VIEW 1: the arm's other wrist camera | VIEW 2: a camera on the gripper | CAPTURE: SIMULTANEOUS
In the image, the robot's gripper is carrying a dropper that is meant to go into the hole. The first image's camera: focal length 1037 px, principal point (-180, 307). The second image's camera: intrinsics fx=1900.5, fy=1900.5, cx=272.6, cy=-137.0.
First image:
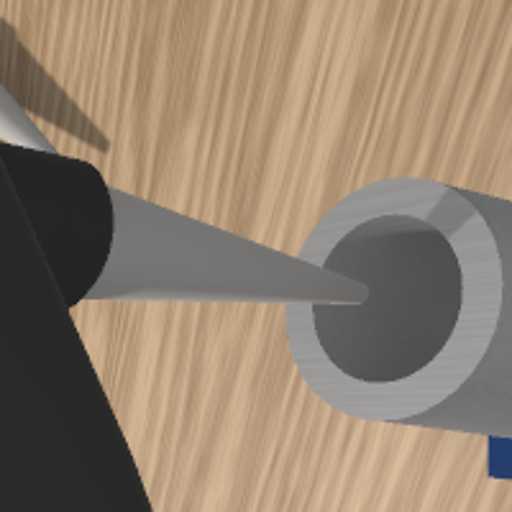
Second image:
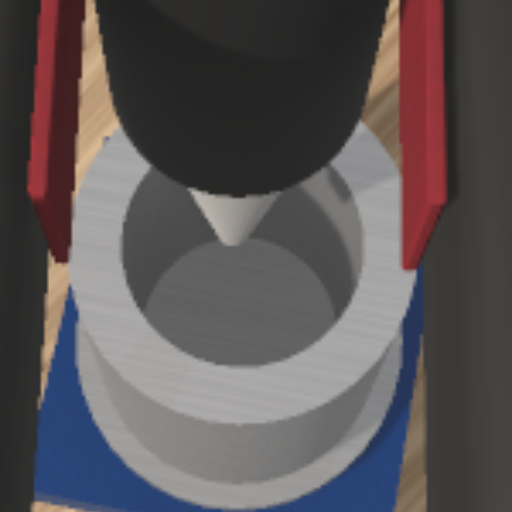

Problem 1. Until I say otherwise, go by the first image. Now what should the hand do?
It's lined up and straight, so push it straight in.
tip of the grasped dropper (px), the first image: (359, 293)
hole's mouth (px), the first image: (382, 298)
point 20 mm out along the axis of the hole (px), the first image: (231, 269)
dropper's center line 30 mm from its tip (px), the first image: (123, 248)
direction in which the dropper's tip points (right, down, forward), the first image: [0.92, 0.14, 0.37]
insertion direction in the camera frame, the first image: [0.92, 0.13, 0.37]
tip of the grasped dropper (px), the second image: (233, 230)
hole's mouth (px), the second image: (242, 243)
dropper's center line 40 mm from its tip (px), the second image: (239, 49)
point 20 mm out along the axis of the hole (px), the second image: (245, 170)
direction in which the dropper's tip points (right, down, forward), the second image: [-0.03, 0.41, 0.91]
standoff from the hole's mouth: 2.3 mm
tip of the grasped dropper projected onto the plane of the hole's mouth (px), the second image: (233, 238)
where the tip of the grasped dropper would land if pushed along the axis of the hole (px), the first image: (375, 296)
